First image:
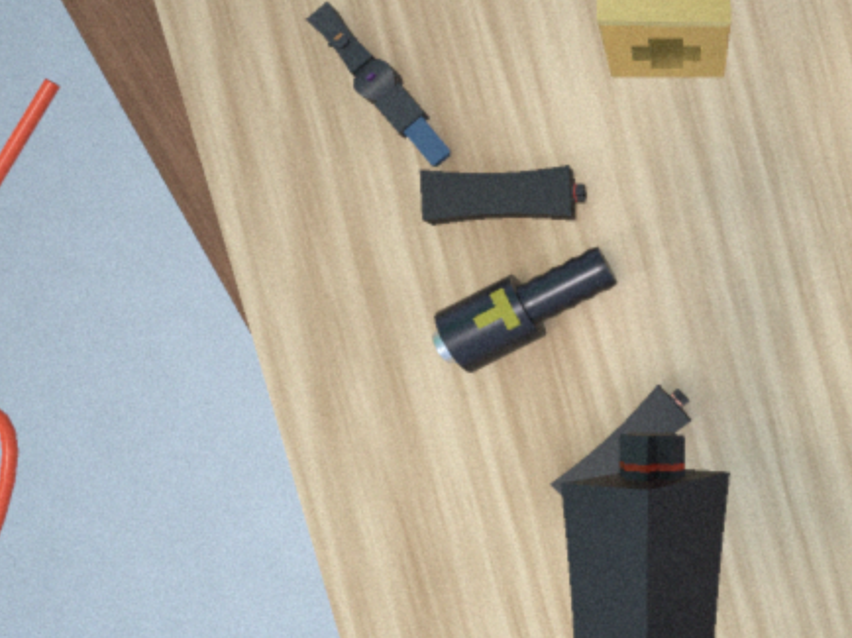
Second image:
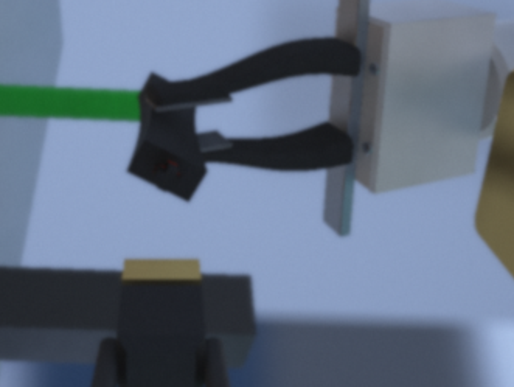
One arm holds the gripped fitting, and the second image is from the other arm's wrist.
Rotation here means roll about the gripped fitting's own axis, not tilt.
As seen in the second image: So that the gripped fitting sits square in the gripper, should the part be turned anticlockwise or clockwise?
anticlockwise

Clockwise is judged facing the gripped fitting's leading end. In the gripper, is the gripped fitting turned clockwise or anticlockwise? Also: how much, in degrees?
clockwise, 28°

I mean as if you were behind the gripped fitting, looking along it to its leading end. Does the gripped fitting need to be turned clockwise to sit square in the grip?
yes

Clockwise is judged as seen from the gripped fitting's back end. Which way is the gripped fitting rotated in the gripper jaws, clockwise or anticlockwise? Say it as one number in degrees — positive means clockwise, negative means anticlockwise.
-28
